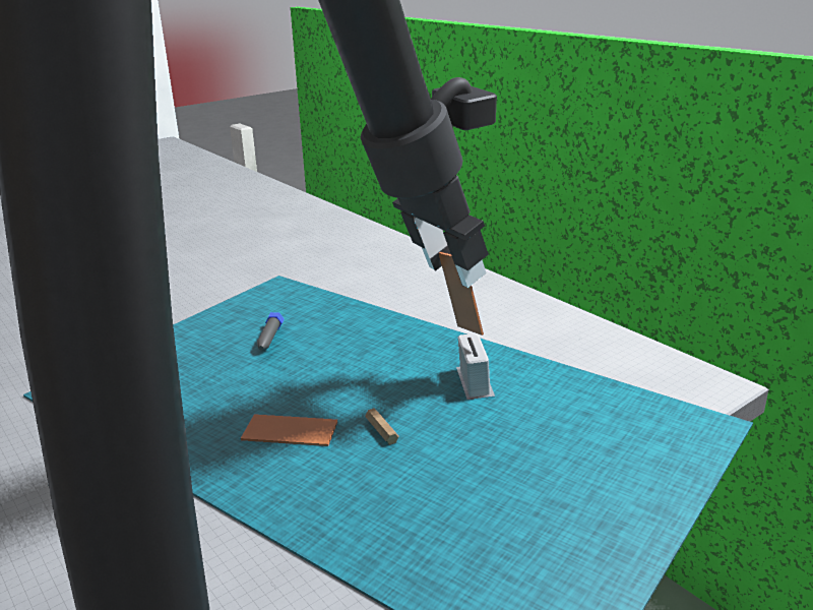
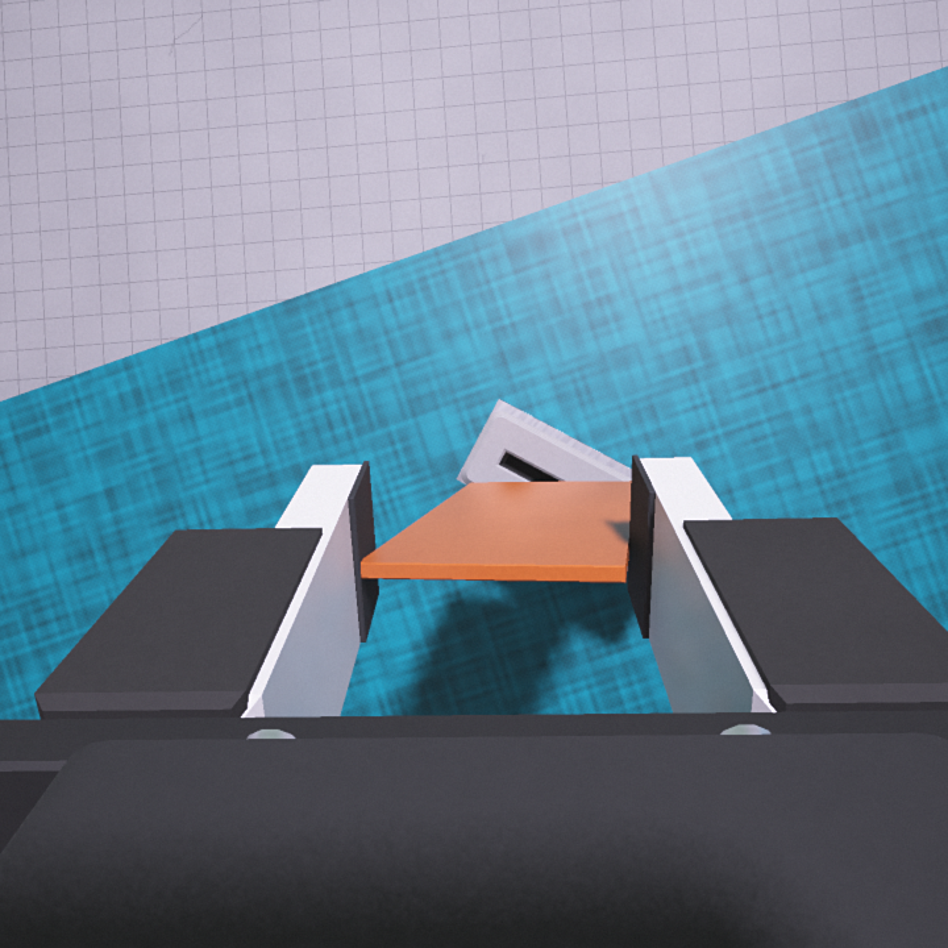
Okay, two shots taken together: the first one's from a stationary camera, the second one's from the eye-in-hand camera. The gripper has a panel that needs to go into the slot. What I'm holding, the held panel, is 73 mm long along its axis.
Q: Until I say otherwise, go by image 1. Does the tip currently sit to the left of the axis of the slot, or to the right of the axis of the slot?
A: Left

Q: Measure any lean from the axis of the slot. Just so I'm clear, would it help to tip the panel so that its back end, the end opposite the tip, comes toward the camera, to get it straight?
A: Yes

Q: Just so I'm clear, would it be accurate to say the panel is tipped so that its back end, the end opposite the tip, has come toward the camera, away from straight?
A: No

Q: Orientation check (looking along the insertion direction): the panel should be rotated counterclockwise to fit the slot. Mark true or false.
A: False

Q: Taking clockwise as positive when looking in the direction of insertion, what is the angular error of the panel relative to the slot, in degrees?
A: -29.4°

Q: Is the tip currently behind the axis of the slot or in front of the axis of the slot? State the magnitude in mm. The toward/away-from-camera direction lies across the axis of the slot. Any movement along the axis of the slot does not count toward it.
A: Behind, 5.2 mm

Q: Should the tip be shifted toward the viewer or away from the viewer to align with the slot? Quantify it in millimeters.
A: Toward, 5.2 mm

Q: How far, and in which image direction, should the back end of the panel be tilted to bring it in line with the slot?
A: 9.1° to the right
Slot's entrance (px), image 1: [472, 346]
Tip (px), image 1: [470, 330]
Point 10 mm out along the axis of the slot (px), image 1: [471, 336]
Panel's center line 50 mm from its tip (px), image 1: [457, 279]
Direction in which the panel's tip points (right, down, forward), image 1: [0.25, 0.88, 0.39]
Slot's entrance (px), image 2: [572, 495]
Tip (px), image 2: [552, 486]
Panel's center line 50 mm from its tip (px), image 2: [515, 535]
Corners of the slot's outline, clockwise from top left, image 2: [505, 451], [647, 527], [639, 540], [498, 464]
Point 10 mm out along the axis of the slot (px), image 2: [573, 498]
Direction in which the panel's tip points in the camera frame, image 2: [0.21, -0.14, 0.97]
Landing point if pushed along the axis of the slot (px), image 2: [552, 484]
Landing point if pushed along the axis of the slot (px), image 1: [471, 343]

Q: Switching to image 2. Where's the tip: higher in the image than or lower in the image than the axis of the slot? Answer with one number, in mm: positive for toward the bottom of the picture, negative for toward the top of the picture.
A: -2.6

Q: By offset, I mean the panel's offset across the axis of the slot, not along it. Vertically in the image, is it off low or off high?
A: High
